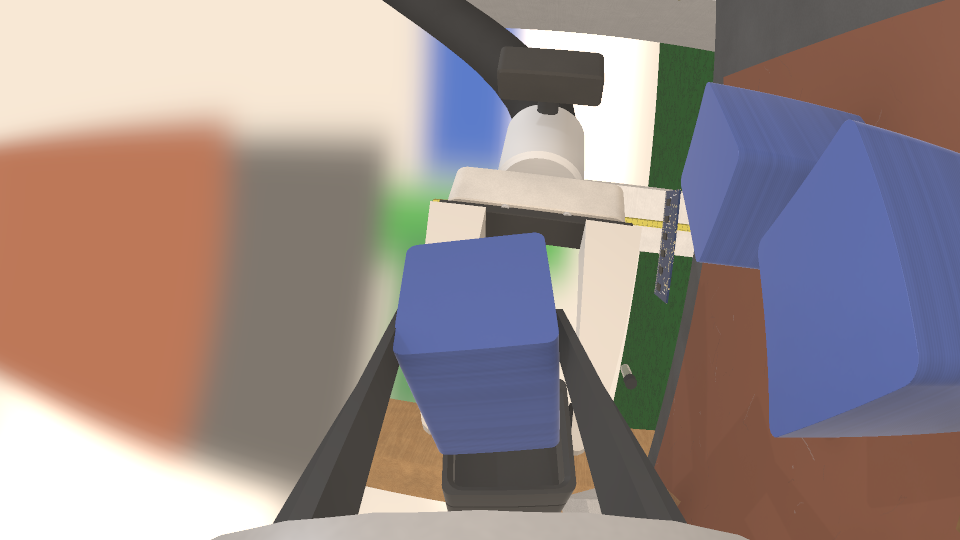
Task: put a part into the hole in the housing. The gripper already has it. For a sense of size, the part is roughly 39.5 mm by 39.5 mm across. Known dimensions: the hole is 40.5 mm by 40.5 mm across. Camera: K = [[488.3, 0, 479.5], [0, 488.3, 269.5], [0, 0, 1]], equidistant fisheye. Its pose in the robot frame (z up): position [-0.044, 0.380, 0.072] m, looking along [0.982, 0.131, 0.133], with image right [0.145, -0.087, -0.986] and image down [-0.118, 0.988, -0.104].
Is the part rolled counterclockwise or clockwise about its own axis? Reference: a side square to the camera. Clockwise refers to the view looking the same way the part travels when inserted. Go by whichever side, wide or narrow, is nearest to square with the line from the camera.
Clockwise

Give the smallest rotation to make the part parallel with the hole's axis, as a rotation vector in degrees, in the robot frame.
[6, -5, -3]

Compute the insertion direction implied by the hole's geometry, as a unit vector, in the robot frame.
[0.64, 0.77, 0.03]

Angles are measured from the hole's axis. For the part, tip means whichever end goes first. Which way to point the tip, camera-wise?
Away from the camera.

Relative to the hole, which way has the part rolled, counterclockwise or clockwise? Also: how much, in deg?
0°

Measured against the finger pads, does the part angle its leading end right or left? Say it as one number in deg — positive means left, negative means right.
-8

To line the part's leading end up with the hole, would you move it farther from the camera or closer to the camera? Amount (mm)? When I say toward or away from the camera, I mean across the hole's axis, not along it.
Closer, 3 mm

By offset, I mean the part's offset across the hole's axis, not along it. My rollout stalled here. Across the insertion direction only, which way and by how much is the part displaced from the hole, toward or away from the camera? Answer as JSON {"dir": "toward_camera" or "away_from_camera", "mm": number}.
{"dir": "away_from_camera", "mm": 3}

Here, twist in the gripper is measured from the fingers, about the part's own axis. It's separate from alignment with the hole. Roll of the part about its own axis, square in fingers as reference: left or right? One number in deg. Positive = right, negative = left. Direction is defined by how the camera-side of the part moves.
0

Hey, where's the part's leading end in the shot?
(497,400)

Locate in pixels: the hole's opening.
(508,434)

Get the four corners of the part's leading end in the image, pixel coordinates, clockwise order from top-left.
(442,358), (549,349), (560,446), (437,455)

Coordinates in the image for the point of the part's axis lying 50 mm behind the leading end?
(476,301)

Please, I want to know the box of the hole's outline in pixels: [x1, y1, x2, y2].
[452, 386, 565, 485]

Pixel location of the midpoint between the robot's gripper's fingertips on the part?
(480,320)

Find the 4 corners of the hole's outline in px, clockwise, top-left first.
(455,387), (557,386), (565,483), (452,485)

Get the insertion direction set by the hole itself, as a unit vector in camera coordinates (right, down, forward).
[0.00, 0.68, 0.73]

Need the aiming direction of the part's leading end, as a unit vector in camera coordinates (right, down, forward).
[0.13, 0.72, 0.68]

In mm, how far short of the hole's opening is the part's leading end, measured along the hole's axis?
21 mm

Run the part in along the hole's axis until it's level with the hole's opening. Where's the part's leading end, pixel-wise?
(495,424)
